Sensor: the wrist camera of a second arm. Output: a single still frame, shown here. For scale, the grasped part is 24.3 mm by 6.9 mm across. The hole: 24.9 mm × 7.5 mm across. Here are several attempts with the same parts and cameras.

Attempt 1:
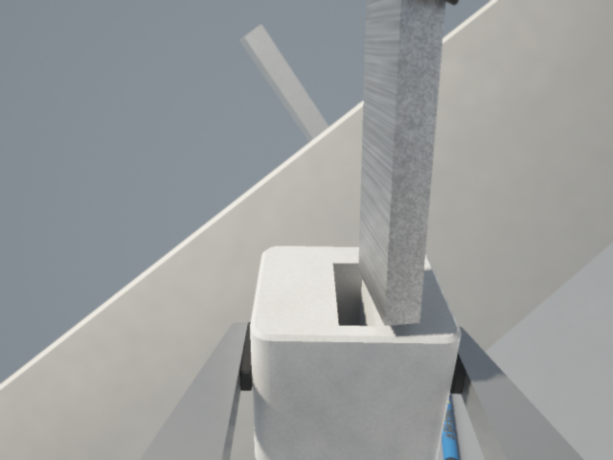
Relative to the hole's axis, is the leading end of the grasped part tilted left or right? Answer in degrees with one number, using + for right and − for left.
2

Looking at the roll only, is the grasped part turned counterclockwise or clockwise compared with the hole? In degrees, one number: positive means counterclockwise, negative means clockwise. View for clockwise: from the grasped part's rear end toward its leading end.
6

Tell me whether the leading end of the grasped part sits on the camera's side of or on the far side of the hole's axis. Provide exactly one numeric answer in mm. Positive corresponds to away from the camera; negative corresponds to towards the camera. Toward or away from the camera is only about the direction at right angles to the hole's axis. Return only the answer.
-2.2

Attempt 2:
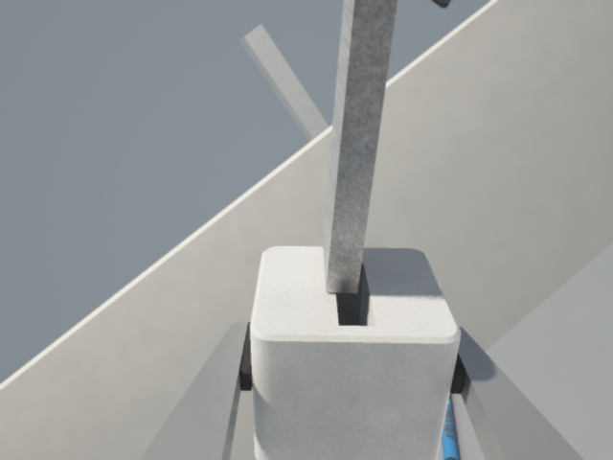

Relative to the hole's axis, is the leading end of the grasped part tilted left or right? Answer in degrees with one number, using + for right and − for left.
-3

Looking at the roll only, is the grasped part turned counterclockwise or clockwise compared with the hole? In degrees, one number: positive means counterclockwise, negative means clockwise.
0

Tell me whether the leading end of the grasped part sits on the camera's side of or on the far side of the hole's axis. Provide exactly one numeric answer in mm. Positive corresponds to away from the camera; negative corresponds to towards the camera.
10.5

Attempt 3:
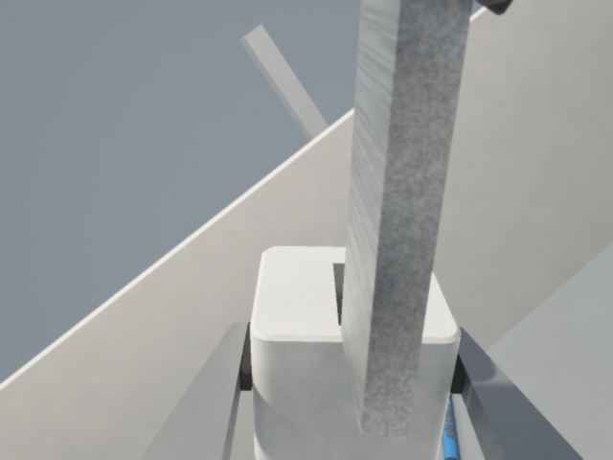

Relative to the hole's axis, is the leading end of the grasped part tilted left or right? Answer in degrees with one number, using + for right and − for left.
0

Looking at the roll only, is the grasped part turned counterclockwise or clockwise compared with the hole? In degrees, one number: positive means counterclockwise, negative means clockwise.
3

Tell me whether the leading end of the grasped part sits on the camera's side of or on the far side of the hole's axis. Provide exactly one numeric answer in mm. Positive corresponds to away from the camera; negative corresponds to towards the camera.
-28.6

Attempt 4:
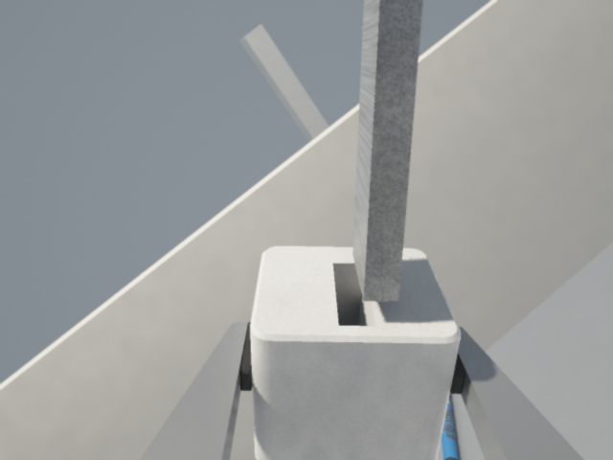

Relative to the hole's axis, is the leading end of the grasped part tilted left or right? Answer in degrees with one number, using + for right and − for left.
1

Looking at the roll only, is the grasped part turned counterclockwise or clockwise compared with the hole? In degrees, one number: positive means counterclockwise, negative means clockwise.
0

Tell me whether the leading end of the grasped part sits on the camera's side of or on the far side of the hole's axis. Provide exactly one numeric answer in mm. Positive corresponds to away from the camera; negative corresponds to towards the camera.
1.4

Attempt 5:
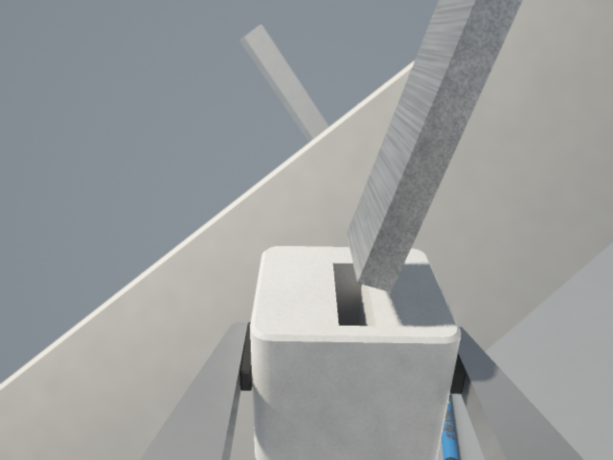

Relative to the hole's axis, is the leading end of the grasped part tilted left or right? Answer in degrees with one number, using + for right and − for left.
-17

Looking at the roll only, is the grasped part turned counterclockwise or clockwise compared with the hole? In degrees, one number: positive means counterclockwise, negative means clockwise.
0

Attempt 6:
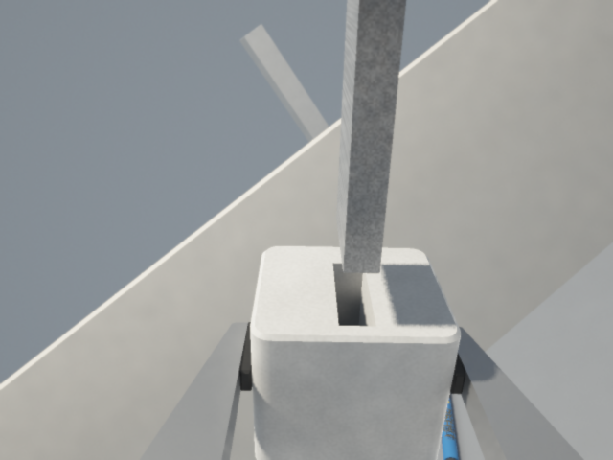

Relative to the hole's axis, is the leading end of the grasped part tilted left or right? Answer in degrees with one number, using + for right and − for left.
0

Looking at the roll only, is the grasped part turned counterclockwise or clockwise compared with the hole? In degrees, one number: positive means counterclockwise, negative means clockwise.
0

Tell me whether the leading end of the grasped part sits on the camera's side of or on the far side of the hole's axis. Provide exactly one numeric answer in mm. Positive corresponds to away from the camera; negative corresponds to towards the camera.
0.0
